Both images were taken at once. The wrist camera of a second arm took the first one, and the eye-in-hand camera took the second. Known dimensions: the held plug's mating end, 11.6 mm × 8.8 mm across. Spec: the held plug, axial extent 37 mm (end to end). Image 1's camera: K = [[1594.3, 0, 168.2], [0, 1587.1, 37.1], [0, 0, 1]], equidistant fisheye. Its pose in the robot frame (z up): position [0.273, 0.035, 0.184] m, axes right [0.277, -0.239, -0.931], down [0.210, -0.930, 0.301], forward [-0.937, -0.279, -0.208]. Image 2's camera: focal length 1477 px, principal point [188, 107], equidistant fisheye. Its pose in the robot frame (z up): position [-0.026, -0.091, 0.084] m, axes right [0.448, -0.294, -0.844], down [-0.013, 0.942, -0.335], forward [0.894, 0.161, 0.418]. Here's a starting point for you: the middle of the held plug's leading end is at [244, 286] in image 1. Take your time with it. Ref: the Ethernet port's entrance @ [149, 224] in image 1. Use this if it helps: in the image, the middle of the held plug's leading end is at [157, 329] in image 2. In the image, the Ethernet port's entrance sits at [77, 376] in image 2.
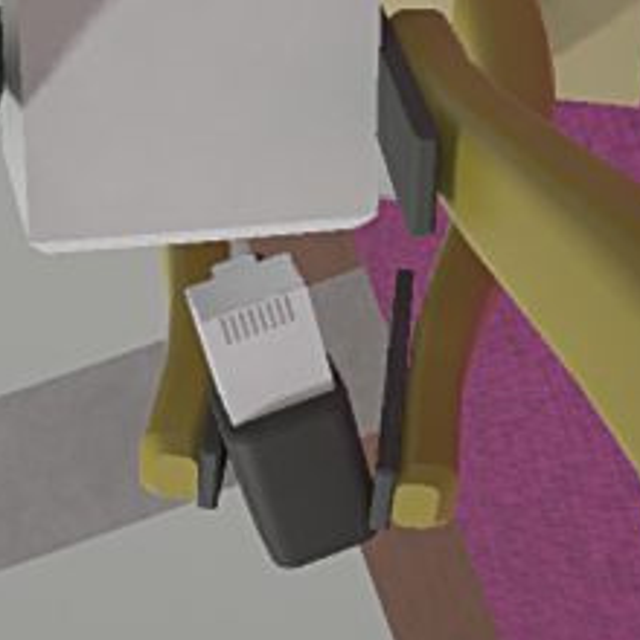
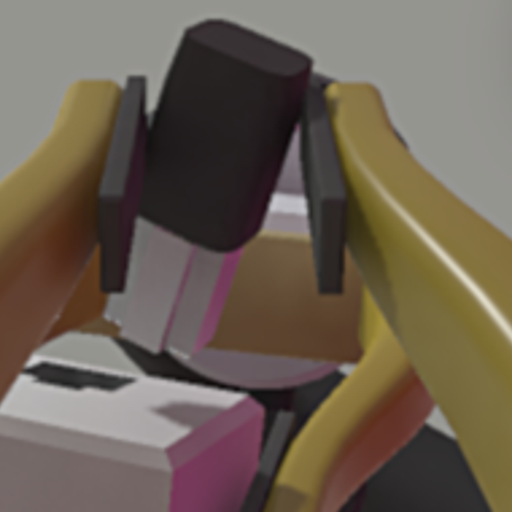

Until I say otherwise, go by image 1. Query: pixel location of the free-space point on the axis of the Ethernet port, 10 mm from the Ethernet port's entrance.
[151, 314]
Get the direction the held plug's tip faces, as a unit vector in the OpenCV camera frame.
[-0.26, -0.85, -0.45]
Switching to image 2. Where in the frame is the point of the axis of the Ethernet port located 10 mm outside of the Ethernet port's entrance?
[83, 296]
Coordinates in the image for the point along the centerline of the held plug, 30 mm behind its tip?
[231, 102]
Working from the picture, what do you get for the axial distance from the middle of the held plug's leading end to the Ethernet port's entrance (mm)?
7 mm
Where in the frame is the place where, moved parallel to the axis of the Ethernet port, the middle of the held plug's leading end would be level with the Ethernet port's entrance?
[152, 389]
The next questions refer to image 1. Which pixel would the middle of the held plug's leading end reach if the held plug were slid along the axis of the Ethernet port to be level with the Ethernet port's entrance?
[243, 218]
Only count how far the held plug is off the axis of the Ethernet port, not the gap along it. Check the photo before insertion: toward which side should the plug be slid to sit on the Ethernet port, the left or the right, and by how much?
The left, 10 mm
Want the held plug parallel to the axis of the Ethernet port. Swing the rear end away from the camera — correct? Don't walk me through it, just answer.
No
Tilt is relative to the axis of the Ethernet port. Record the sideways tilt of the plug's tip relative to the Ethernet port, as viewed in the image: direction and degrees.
Left, 13.9°
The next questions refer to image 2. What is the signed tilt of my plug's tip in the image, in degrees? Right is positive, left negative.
-10.7°
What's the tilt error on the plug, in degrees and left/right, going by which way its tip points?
10.7° left
